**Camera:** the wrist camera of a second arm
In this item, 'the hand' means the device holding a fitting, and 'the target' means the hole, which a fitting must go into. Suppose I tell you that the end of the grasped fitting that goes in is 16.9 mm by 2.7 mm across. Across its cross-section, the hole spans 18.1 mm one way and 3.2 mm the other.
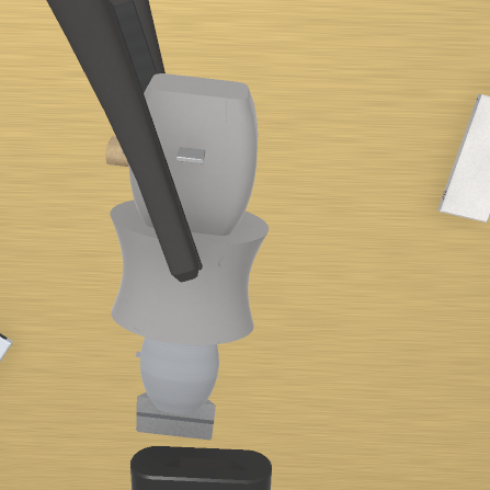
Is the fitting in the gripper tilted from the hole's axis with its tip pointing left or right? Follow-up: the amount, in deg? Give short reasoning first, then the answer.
Tip at (174, 431)
50 mm back along its center line: (188, 233)
If it were straight, that would be at (169, 215)
The difference has a component of 19.7 px right
At about 5.46 px/mm, that's 19.7 / 5.46 = 3.6 mm
Its rear end leans asin(3.6 / 50) = 4° that way, so its tip points left
Final answer: 4 degrees left
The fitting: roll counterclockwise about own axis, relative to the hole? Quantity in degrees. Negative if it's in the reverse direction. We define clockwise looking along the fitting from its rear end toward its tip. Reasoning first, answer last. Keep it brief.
Across its tip, its midline runs from (140, 428) to (208, 435)
Matched to the hole, that would run from (140, 428) to (208, 435)
So it's rolled about 0°
Final answer: 0
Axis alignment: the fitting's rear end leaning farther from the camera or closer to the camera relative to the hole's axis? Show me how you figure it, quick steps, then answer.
If it were straight, the fitting would be seen about 54° from end-on
It's seen about 45° from end-on
Its rear end leans 54 - 45 = 9° closer to the camera, so its tip points farther from the camera
Final answer: Closer
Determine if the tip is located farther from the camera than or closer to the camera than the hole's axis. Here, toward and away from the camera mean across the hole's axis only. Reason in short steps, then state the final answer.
Tip at (174, 431), hole at (205, 463)
Gap along the axis ≈ 1.1 mm
Pushed straight in, it lands at (174, 435)
Its miss has a component of 28.3 px farther from the camera
Scale that way ≈ 2.8 px/mm
Offset = 28.3 / 2.8 = 10.1 mm
Final answer: Farther
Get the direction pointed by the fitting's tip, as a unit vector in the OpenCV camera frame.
[-0.09, 0.78, 0.62]
